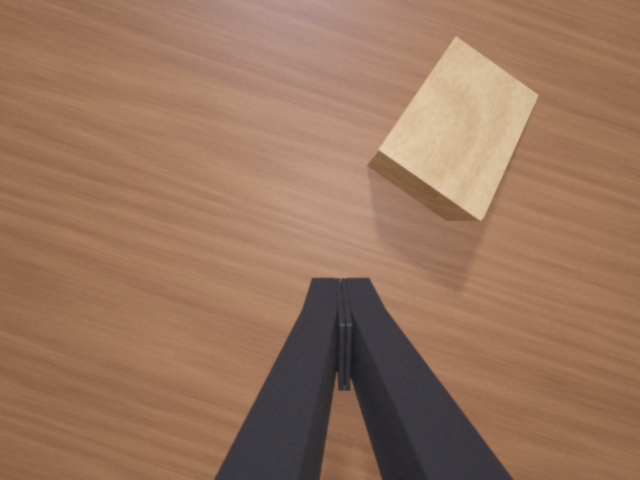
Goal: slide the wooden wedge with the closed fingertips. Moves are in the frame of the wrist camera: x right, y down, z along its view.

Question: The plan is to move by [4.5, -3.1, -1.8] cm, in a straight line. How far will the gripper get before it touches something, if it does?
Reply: All the way
